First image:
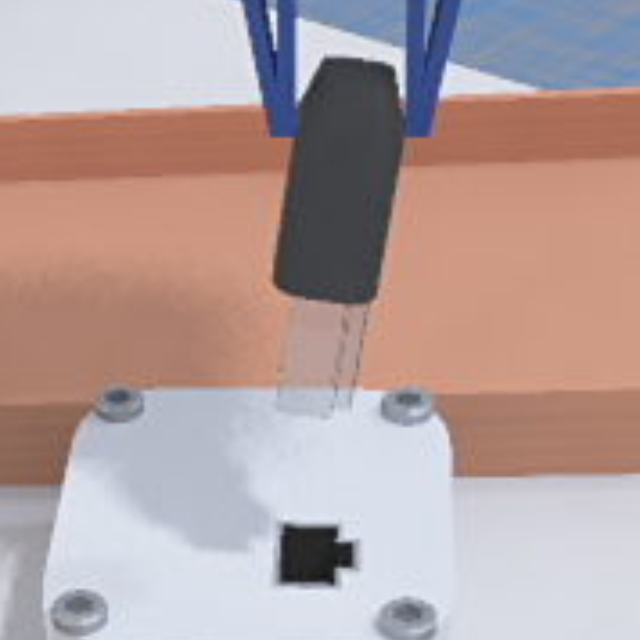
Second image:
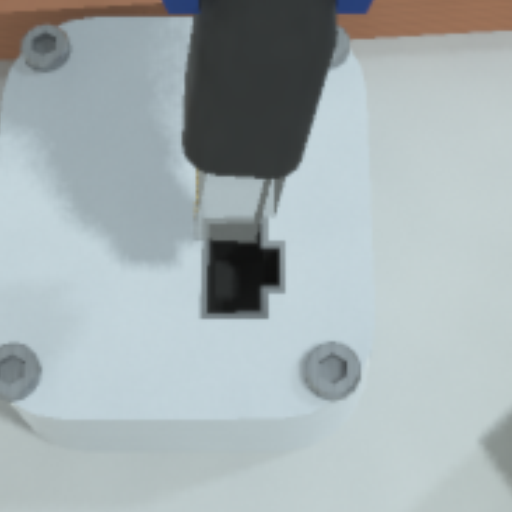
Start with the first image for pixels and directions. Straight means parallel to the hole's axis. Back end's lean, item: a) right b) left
a

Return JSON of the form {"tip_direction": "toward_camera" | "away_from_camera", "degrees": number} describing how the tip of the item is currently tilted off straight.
{"tip_direction": "toward_camera", "degrees": 10}

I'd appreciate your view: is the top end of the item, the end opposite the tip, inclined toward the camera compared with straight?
No

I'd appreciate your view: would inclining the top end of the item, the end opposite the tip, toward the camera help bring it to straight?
Yes
